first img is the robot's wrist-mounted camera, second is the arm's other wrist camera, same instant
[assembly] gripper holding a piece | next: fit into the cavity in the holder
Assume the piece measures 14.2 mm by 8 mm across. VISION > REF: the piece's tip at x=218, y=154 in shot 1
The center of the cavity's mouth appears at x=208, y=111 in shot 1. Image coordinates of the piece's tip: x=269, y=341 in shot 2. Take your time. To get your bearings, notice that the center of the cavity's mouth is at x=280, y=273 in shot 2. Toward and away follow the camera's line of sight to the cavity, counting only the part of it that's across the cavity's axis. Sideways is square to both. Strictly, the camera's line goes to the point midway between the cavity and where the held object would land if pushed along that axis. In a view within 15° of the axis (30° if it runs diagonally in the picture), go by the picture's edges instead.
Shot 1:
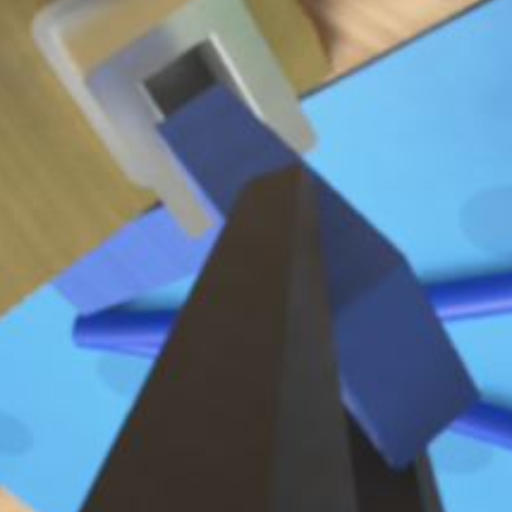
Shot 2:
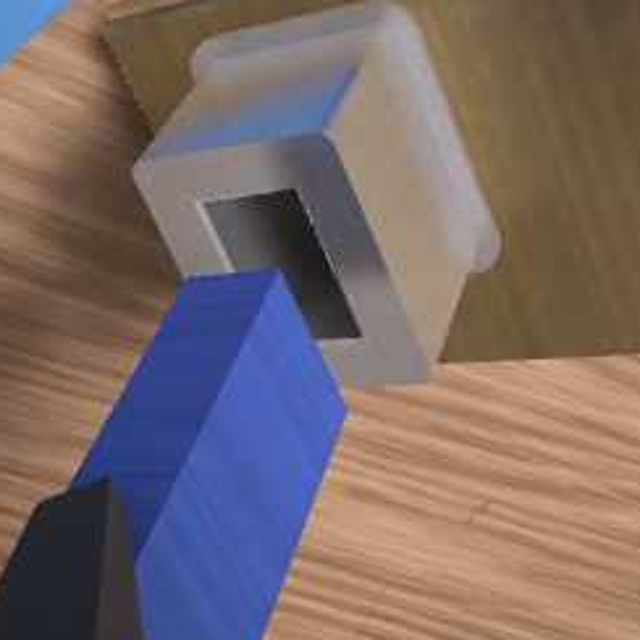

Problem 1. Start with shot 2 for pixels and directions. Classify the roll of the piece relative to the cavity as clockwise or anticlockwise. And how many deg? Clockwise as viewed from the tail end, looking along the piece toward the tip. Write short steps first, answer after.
Across its tip, its midline runs from x=225, y=344 to x=316, y=339
Matched to the cavity, that would run from x=225, y=344 to x=316, y=338
So it's rolled about 1° clockwise
Final answer: clockwise, 1 degree
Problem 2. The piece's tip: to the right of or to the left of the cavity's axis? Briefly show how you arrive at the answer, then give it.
Tip at x=269, y=341, cavity at x=280, y=273
Gap along the axis ≈ 8.6 mm
Pushed straight in, it lands at x=305, y=272
Its miss has a component of 21.9 px to the right
Scale that way ≈ 12.25 px/mm
Offset = 21.9 / 12.25 = 1.8 mm
Final answer: right
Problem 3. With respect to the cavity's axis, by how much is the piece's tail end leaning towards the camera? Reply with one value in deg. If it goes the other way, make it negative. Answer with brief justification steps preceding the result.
If it were straight, the piece would be seen about 47° from end-on
It's seen about 49° from end-on
Its tail end leans 49 - 47 = 2° further from the camera, so its tip points nearer to the camera
Final answer: -2
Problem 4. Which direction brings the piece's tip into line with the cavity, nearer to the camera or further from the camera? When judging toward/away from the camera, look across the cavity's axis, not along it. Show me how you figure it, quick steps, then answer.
Shot 2: tip at x=269, y=341, cavity at x=280, y=273
Shot 1: tip at x=218, y=154, cavity at x=208, y=111
Let g be the gap along the axis, d the offset away from shot 2's camera, and s the offset to the right in shot 2
s ≈ 1.8 mm
In shot 2 it looks 5.0 mm out along the axis: 0.7 g + 0.72 d - 0.01 s = 5.0
In shot 1 it looks 3.9 mm out along the axis: 0.51 g - 0.53 d - 0.68 s = 3.9
Solving: g = 8.6 mm, d = -1.4 mm
Final answer: further
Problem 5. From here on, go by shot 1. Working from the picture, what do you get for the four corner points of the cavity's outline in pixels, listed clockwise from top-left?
x=142, y=84, x=211, y=36, x=270, y=137, x=206, y=184
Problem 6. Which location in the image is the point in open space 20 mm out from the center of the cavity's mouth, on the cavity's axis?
x=281, y=191
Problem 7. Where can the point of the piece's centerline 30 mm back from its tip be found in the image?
x=350, y=307
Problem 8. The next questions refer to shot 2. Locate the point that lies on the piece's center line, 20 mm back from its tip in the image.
x=170, y=553
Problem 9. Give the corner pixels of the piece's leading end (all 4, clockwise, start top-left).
x=189, y=274, x=281, y=266, x=349, y=408, x=259, y=409
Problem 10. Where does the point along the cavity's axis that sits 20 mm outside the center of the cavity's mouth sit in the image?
x=187, y=446
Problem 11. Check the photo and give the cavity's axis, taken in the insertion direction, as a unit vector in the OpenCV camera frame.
[0.41, -0.52, 0.75]
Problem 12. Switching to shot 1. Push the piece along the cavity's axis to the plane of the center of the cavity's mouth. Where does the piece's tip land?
x=191, y=122
